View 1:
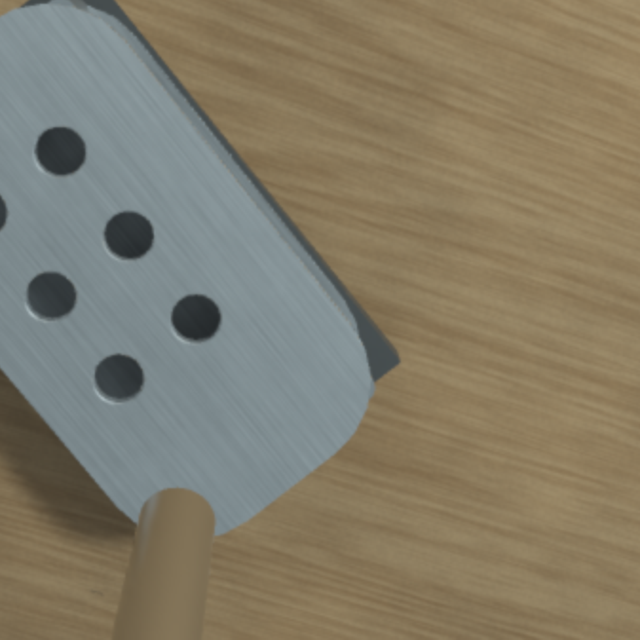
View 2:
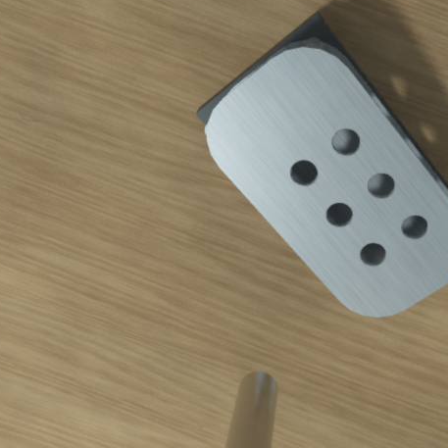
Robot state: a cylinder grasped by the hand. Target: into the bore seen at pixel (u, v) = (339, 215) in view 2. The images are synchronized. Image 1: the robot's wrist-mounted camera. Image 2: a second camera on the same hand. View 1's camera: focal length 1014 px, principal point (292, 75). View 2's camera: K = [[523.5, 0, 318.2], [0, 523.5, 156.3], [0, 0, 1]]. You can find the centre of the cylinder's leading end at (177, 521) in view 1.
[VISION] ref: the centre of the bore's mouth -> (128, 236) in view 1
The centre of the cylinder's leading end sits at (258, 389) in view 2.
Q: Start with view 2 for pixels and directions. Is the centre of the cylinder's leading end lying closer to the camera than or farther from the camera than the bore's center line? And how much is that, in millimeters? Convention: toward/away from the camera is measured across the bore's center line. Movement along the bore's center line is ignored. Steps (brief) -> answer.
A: View 2: leading end at (258, 389), bore at (339, 215)
View 1: leading end at (177, 521), bore at (128, 236)
Let g be the gap along the axis, d the offset away from view 2's camera, and s the offset to the right in view 2
s ≈ -13.5 mm
In view 2 it looks 28.7 mm out along the axis: 0.44 g + 0.89 d + 0.09 s = 28.7
In view 1 it looks 19.8 mm out along the axis: 0.26 g - 0.91 d + 0.33 s = 19.8
Solving: g = 77.3 mm, d = -4.6 mm
=> Closer, 4.6 mm
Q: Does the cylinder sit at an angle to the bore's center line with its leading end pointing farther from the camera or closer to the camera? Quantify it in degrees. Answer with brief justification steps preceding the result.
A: If it were straight, the cylinder would be seen about 44° from end-on
It's seen about 37° from end-on
Its tail end leans 44 - 37 = 7° closer to the camera, so its leading end points farther from the camera
=> Farther, 7°
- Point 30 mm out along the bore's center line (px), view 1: (101, 292)
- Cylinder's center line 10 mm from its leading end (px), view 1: (162, 607)
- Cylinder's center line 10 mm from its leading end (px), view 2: (250, 433)
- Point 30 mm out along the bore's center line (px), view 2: (339, 267)
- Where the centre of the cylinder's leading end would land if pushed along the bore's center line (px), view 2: (296, 197)
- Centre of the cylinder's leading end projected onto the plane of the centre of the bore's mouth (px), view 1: (209, 271)
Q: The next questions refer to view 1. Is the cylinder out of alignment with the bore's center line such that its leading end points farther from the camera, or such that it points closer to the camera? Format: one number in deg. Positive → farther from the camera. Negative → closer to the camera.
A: -8
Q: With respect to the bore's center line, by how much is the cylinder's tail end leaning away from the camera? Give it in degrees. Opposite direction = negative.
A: 8
